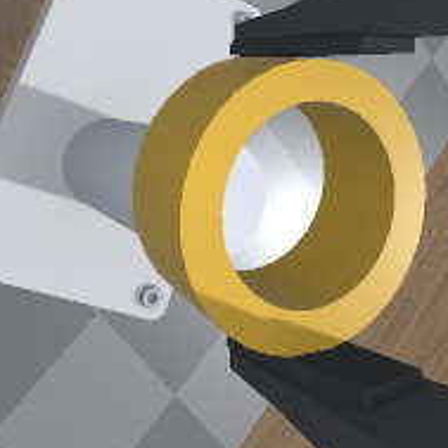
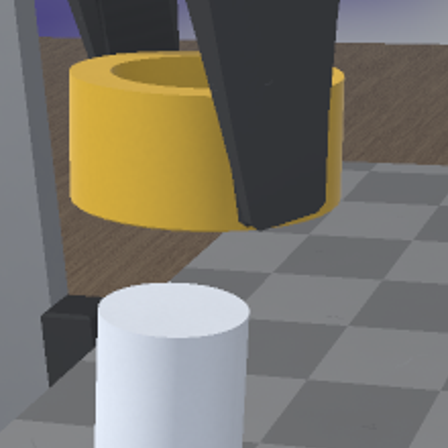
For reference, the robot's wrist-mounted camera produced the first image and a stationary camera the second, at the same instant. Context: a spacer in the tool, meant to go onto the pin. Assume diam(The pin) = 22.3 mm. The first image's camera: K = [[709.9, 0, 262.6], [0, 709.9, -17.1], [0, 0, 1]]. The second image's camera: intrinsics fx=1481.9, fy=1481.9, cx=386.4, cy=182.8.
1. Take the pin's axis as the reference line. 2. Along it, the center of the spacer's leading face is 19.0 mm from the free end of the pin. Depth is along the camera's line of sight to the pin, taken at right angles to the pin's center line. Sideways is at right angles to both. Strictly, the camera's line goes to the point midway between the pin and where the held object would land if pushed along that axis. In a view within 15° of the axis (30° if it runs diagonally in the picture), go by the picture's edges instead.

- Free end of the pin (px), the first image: (210, 198)
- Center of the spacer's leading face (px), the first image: (250, 179)
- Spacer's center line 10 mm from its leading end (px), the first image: (283, 192)
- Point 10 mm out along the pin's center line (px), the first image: (235, 207)
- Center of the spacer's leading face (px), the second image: (206, 196)
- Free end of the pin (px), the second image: (174, 308)
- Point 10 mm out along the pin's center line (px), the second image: (176, 245)
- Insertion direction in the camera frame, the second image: [-0.08, 0.96, 0.28]
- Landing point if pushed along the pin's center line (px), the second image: (201, 320)
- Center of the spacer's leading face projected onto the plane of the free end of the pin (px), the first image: (201, 166)

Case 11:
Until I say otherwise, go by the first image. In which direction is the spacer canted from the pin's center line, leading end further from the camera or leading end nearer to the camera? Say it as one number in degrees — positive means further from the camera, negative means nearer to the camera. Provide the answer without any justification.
-1

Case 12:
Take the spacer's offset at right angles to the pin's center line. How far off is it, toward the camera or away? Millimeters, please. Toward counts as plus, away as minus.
+3.5 mm

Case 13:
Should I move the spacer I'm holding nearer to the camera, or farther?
I should move it farther.

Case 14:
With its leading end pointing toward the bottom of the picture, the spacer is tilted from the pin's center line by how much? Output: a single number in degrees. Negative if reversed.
-3

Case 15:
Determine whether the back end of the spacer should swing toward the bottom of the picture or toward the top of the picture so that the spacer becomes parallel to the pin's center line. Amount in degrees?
3 degrees up
